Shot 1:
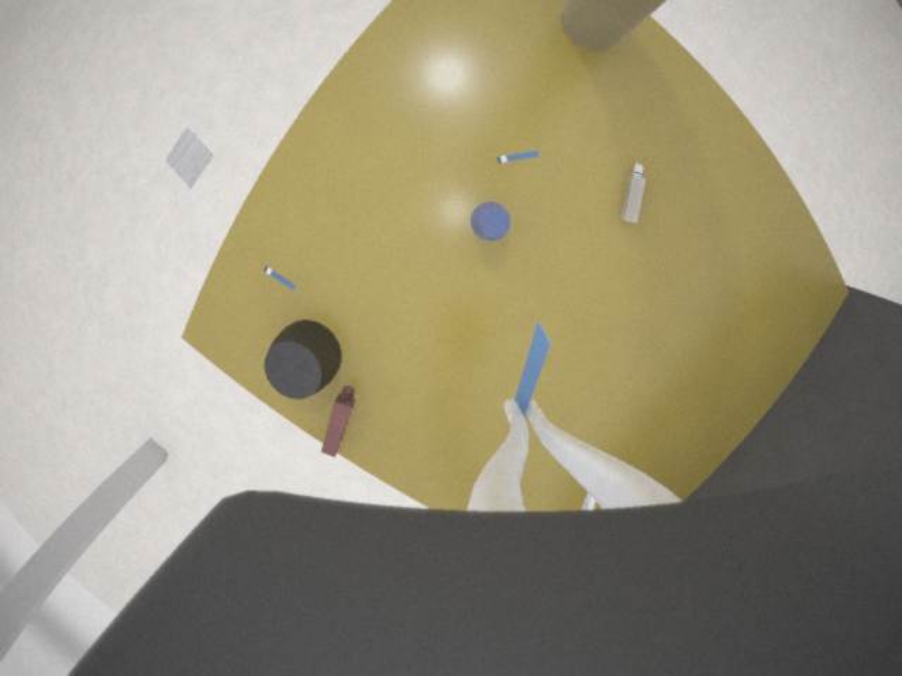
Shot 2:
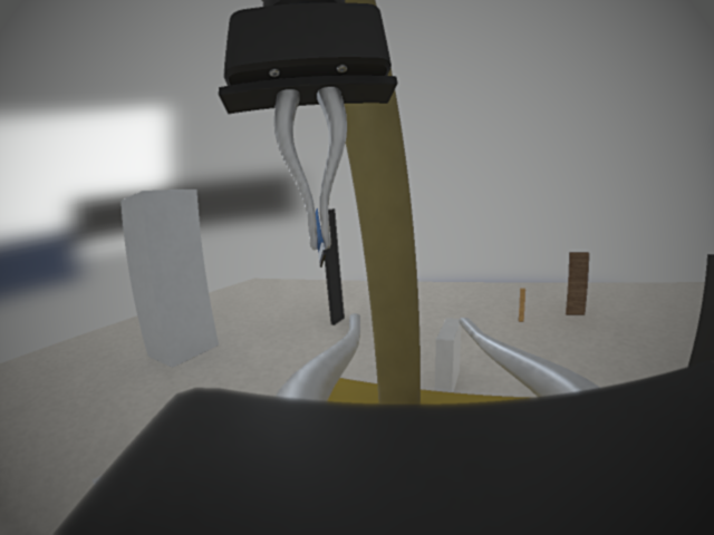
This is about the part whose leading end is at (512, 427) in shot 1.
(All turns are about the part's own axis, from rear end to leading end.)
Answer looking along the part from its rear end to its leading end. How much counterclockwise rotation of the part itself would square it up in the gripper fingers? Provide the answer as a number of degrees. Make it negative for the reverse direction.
-17
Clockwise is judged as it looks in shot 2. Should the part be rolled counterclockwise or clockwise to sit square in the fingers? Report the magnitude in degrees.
counterclockwise, 17°
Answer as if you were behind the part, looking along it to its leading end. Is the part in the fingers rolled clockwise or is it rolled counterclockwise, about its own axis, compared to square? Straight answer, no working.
counterclockwise
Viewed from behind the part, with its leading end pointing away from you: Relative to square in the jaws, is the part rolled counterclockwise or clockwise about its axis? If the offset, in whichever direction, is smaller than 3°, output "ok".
counterclockwise
